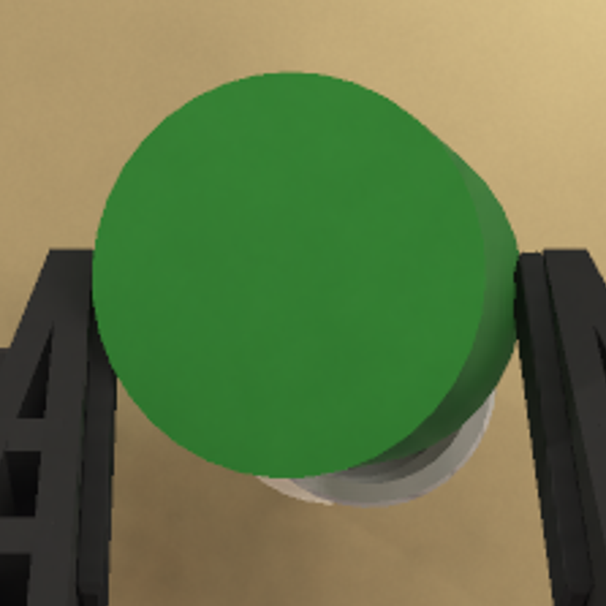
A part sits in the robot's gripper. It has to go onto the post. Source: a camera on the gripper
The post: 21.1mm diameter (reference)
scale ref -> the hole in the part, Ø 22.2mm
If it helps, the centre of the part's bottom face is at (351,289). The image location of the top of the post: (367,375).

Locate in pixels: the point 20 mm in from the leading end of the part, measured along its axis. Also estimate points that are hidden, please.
(290,273)

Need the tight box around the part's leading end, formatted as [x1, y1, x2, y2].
[188, 120, 524, 464]

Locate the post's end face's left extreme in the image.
(243,375)

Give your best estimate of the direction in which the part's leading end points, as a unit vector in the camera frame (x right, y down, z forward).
[0.28, 0.16, 0.95]

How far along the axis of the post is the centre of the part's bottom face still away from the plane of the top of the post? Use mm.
Can't tell exactly from nearly end-on: probably 0 to 10 mm. A side view would settle it.

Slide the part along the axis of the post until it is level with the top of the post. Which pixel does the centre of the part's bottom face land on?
(346,293)

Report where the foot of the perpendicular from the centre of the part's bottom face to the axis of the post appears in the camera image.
(374,374)

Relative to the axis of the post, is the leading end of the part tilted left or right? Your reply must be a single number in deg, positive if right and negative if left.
16

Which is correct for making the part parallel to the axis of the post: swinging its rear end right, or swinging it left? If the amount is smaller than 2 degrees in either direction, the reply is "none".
Right

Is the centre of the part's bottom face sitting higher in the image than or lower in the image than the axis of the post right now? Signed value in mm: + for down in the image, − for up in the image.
-6.6
